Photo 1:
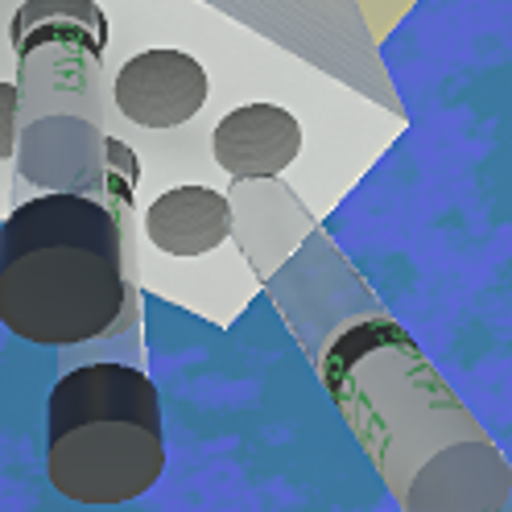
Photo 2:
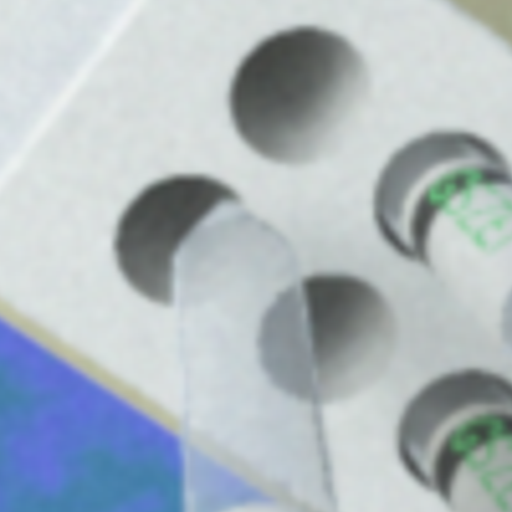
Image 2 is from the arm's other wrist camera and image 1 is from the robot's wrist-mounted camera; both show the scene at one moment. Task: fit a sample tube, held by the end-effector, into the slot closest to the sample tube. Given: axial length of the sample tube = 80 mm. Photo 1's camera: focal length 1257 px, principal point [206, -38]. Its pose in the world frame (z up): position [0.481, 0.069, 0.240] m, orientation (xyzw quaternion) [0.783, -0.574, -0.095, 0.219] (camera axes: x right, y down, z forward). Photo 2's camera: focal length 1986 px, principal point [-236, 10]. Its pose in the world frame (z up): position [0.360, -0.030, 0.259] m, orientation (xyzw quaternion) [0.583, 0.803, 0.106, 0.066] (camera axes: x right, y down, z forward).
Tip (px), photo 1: [238, 180]
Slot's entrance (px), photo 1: [256, 141]
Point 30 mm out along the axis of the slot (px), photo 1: [297, 311]
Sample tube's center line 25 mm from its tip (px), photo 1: [309, 279]
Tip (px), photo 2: [229, 213]
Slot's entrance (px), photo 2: [185, 241]
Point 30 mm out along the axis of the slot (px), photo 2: [289, 410]
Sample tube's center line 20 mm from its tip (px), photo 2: [246, 368]
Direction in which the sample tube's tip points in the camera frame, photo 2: [0.15, -0.43, 0.89]
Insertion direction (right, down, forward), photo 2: [-0.02, -0.25, 0.97]
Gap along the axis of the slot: 0.31 cm
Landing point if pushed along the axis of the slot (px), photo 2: [219, 199]
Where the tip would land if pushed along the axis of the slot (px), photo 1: [235, 165]
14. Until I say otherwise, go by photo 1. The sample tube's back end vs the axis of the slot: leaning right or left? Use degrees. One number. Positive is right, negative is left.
12
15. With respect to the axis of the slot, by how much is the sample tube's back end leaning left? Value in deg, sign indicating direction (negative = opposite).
-12
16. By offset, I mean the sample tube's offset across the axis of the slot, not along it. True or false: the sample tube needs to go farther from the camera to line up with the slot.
False
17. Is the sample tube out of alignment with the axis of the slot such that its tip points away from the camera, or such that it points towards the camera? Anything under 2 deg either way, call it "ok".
Away
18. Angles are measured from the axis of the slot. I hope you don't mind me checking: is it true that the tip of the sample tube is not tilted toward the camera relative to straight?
Yes
